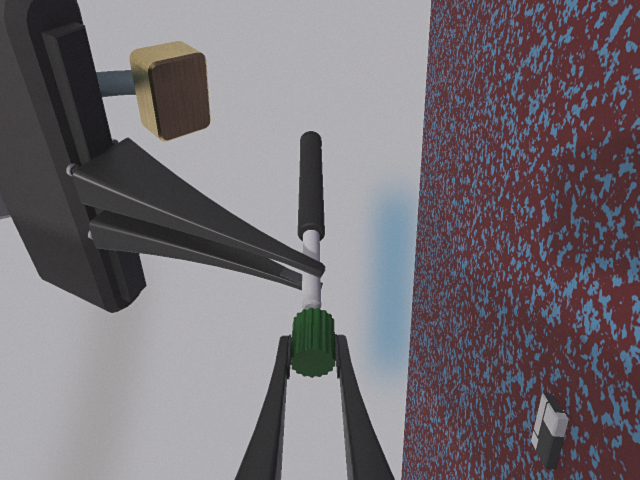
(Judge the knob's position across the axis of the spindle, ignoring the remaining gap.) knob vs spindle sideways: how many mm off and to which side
0.7 mm, right
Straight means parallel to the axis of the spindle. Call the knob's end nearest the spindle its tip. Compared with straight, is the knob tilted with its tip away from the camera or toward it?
It's tilted with its tip away from the camera.
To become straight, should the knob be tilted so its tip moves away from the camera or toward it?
It should be tilted so its tip moves toward the camera.
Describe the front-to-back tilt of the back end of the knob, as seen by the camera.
Leaning toward the camera
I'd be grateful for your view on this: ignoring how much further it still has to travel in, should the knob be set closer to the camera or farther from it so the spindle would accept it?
farther
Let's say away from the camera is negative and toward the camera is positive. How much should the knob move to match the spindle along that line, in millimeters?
-1.6 mm
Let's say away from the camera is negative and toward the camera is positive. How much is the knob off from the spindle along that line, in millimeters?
+1.6 mm
